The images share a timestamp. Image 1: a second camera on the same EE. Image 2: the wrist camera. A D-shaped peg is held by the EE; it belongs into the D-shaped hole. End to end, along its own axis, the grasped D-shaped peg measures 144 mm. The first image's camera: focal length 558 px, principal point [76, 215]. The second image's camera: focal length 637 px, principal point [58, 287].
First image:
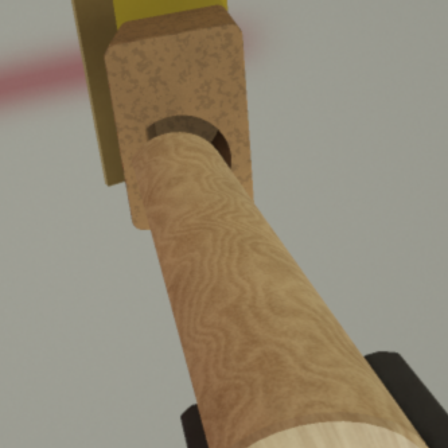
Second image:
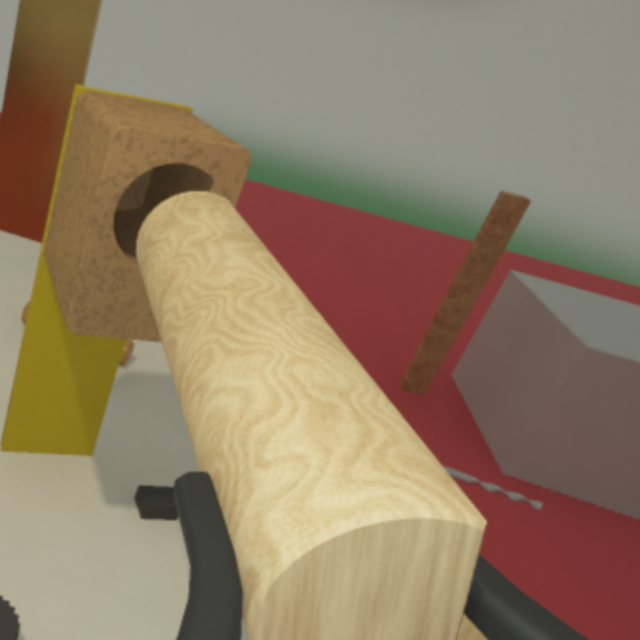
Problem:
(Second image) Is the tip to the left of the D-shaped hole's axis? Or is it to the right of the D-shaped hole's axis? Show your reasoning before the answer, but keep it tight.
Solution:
Tip at [192, 245], D-shaped hole at [169, 218]
Gap along the axis ≈ 20.6 mm
Pushed straight in, it lands at [174, 223]
Its miss has a component of 5.4 px to the right
Scale that way ≈ 2.58 px/mm
Offset = 5.4 / 2.58 = 2.1 mm
=> right

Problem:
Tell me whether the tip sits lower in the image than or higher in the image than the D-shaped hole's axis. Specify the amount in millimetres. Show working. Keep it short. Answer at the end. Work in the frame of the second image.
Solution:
Tip at [192, 245], D-shaped hole at [169, 218]
Gap along the axis ≈ 20.6 mm
Pushed straight in, it lands at [174, 223]
Its miss has a component of 4.8 px toward the bottom of the picture
Scale that way ≈ 2.5 px/mm
Offset = 4.8 / 2.5 = 1.9 mm
=> 1.9 mm lower

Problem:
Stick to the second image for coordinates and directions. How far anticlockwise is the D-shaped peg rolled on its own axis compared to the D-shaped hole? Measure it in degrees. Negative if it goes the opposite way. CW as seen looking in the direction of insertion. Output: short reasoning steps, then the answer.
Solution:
Across its tip, its midline runs from [150, 248] to [234, 241]
Matched to the D-shaped hole, that would run from [152, 237] to [232, 252]
So it's rolled about 17° anticlockwise
=> 17

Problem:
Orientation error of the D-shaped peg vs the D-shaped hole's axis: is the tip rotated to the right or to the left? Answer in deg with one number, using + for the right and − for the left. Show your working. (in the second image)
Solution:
Tip at [192, 245]
50 mm back along its center line: [227, 311]
If it were straight, that would be at [253, 316]
The difference has a component of 25.9 px to the left
At about 3.44 px/mm, that's 25.9 / 3.44 = 7.5 mm
Its back end leans asin(7.5 / 50) = 9° that way, so its tip points to the right
=> 9

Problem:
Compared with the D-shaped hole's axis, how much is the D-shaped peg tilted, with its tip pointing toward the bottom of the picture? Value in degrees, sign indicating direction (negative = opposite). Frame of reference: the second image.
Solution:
2
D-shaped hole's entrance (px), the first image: [180, 163]
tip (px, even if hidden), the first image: [174, 179]
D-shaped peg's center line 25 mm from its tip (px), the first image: [185, 205]
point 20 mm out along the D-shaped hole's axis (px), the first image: [180, 181]
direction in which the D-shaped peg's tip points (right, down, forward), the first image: [0.00, -0.43, 0.90]
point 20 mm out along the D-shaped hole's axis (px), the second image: [186, 239]
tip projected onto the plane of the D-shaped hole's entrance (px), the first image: [174, 161]
